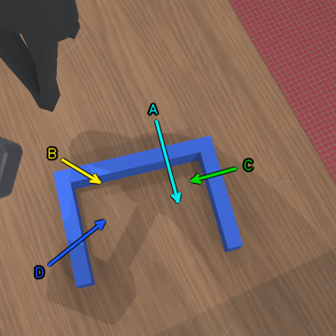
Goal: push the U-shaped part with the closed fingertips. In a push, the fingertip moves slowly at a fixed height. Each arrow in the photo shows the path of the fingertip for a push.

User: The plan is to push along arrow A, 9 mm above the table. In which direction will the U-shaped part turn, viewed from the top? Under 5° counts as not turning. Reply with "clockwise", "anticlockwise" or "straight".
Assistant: clockwise

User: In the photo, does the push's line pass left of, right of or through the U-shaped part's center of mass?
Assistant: Right of it

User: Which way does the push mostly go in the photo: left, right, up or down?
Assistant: down

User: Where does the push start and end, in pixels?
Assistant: From (156, 121) to (177, 201)
